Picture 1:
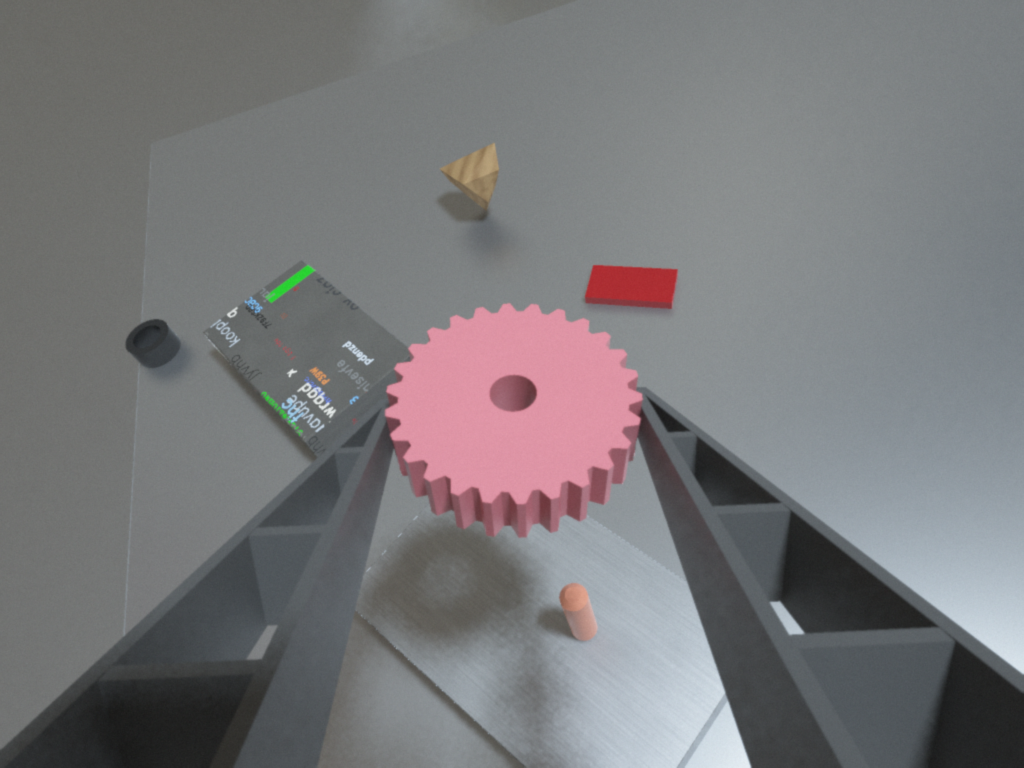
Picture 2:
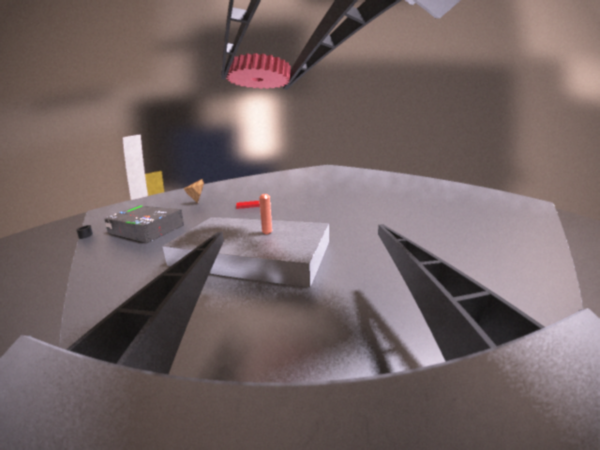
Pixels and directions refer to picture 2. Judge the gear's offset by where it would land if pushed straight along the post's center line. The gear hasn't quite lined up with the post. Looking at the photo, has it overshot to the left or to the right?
It has overshot to the left.

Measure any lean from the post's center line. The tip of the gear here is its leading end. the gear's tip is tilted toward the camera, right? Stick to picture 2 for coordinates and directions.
yes

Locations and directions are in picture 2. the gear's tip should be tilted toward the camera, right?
no

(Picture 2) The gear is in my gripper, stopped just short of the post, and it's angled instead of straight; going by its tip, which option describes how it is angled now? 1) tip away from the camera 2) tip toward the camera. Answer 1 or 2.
2

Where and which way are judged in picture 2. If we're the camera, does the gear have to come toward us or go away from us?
toward us

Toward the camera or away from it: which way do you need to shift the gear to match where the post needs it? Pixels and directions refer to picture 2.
Toward

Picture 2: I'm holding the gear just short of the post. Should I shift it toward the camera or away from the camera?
I should shift it toward the camera.

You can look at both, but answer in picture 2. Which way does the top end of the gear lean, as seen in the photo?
Right
